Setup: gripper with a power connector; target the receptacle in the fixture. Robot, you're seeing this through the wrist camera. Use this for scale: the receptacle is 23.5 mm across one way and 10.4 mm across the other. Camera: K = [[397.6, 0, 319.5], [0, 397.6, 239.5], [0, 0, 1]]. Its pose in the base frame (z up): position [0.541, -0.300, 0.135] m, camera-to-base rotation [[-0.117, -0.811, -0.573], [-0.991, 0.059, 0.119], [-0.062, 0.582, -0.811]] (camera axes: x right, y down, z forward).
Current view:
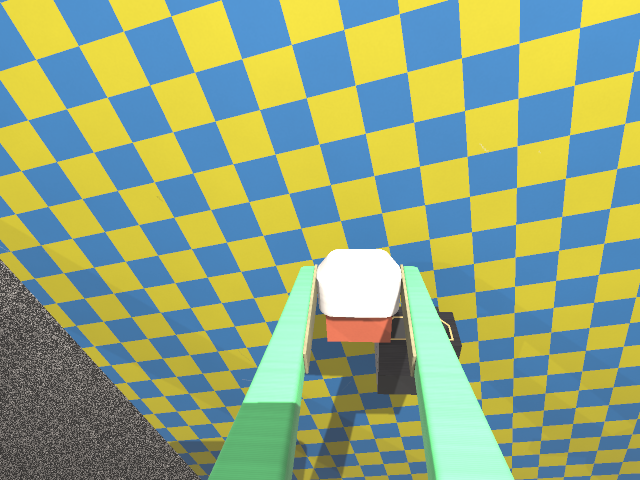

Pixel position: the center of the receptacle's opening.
(417,328)

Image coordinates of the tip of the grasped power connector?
(358,331)

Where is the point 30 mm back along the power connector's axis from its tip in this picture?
(358,271)

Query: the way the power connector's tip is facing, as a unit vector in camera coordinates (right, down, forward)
[0.06, 0.82, 0.57]

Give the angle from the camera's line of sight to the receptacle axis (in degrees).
43°

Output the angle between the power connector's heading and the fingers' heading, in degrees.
90°

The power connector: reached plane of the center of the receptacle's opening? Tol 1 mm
Yes

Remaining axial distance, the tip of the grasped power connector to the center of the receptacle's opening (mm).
0.2 mm

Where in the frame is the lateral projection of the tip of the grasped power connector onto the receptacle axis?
(417,327)

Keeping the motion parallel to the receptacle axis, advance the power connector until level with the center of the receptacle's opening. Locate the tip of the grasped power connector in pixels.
(358,332)

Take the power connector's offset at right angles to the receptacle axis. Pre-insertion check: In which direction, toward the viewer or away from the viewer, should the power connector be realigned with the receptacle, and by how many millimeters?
Away from the viewer, 4.8 mm

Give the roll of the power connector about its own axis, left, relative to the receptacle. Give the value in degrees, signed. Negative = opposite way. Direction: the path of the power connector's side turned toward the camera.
1

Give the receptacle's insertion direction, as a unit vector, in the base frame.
[-1.00, 0.05, 0.00]

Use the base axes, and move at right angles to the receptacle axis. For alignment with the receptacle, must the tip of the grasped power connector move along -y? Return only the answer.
Yes

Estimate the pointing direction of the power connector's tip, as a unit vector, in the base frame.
[-1.00, 0.06, 0.01]

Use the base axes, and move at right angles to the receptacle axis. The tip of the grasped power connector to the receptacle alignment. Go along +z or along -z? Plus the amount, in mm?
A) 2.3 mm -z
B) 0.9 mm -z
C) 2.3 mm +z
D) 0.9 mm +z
A
